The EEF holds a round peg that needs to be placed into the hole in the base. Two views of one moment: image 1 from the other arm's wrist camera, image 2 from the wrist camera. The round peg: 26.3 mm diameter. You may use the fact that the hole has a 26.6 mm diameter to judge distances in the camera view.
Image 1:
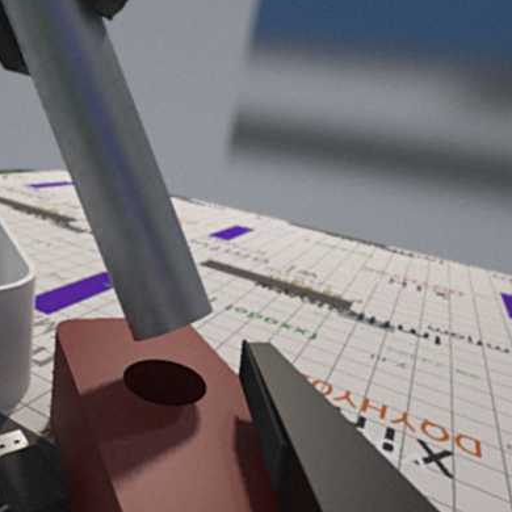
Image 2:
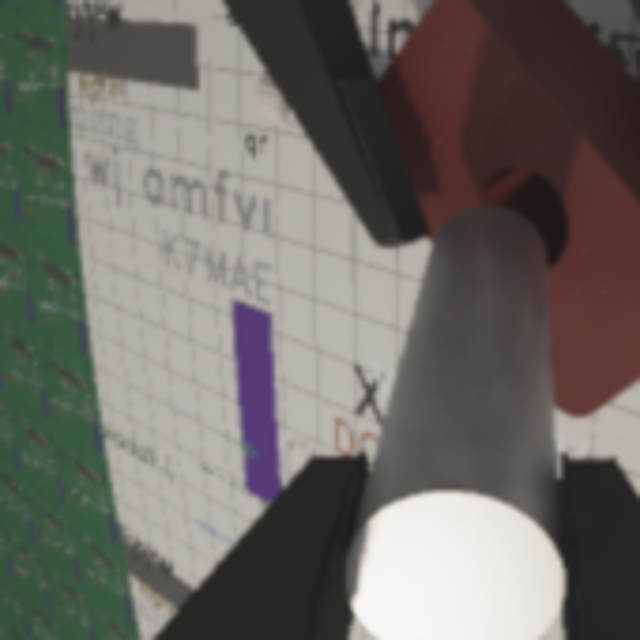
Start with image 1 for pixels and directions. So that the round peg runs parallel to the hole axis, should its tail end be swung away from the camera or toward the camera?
Toward

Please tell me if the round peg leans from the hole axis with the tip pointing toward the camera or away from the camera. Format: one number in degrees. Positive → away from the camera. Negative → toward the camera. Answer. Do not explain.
-17

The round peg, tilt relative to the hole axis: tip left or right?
Right

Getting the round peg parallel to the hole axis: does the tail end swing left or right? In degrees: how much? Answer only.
Right, 31 degrees

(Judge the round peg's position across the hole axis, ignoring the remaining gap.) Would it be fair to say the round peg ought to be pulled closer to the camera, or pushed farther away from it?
pulled

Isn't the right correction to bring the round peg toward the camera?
Yes
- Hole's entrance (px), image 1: (164, 380)
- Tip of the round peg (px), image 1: (173, 325)
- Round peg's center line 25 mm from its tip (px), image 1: (144, 249)
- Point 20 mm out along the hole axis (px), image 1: (175, 323)
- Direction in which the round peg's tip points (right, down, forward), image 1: [0.36, 0.93, 0.06]
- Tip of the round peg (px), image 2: (487, 261)
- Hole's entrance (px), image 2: (521, 222)
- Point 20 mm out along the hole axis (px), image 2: (469, 240)
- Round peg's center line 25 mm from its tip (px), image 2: (483, 303)
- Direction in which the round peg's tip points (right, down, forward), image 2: [0.00, -0.44, 0.90]
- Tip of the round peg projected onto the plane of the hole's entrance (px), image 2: (529, 245)
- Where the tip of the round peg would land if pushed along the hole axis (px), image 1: (165, 371)

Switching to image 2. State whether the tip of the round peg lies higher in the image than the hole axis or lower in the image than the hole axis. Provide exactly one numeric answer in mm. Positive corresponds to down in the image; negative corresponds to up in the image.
5.9
